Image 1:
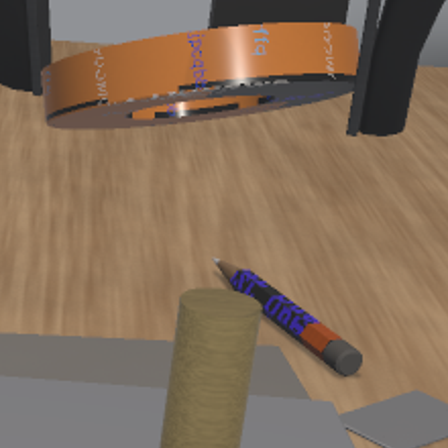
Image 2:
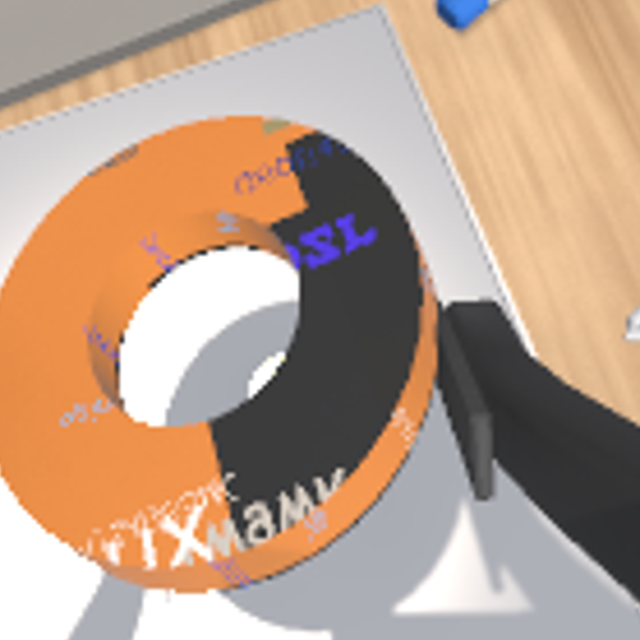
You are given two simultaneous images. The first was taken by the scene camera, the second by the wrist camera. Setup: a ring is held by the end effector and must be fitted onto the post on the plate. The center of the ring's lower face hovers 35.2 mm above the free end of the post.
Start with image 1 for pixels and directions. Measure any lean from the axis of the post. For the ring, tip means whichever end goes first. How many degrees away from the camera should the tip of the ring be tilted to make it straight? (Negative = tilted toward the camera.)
18°
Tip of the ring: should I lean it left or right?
Left.
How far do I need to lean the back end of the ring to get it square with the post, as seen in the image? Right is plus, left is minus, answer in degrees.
13°
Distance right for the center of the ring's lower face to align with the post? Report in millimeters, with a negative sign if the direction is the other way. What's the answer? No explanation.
8.5
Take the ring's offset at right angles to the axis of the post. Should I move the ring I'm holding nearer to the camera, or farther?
I should move it nearer.
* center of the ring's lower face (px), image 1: [200, 107]
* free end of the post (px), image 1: [220, 302]
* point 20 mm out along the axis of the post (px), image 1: [236, 199]
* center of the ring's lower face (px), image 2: [219, 346]
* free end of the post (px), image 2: [298, 402]
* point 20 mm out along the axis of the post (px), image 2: [295, 384]
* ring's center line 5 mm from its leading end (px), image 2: [205, 328]
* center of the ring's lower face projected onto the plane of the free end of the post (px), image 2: [239, 386]
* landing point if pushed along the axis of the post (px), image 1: [175, 289]
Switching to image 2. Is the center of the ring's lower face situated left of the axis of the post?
yes
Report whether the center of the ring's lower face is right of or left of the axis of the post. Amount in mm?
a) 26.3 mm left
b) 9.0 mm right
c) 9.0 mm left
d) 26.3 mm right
c
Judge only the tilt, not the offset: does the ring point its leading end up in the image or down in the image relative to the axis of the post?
down
